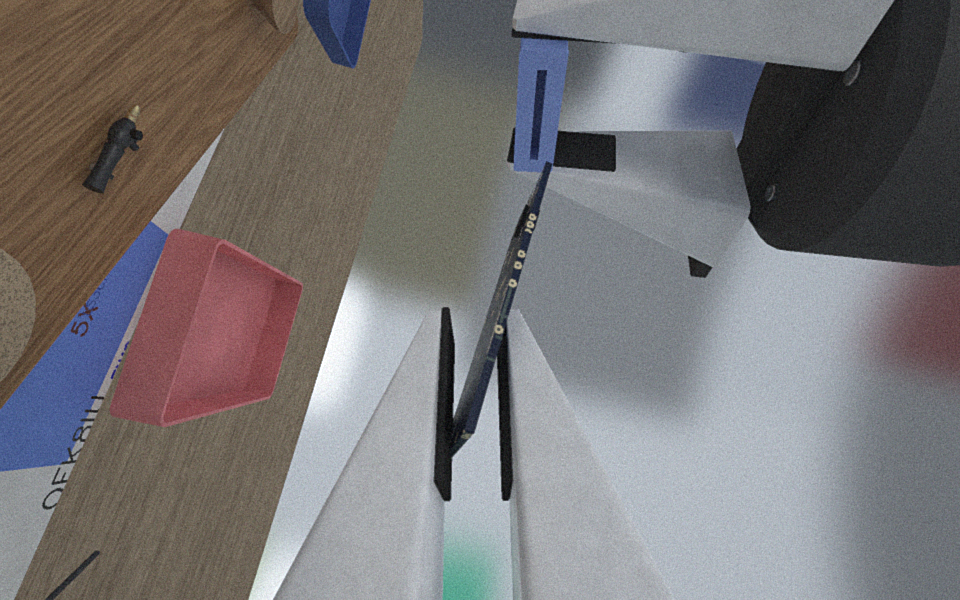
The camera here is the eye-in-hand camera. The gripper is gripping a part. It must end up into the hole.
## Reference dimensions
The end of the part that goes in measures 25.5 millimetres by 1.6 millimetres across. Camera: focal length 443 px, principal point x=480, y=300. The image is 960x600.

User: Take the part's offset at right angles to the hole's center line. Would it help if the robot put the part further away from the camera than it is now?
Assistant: No
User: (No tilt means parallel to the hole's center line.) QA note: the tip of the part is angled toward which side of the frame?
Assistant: Right
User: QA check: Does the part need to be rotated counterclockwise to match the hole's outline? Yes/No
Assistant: Yes
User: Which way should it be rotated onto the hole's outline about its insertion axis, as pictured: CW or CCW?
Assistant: CCW
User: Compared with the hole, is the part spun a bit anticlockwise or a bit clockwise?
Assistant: clockwise
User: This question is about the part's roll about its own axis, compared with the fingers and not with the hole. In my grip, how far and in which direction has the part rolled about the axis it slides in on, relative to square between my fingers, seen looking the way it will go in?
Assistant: 15° clockwise
